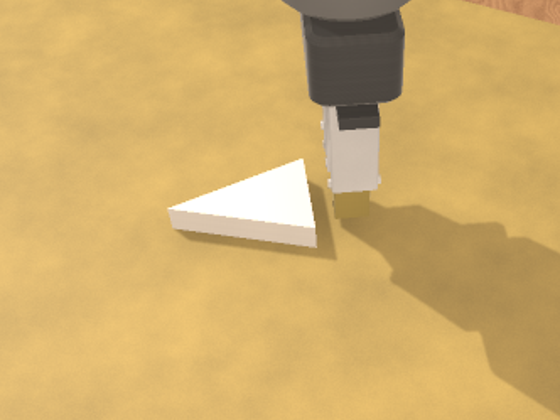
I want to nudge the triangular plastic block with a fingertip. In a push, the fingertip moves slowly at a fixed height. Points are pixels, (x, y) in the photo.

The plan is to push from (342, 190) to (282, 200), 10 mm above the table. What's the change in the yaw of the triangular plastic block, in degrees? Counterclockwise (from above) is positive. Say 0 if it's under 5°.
0

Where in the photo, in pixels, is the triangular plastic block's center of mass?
(263, 207)

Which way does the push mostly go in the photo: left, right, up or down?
left
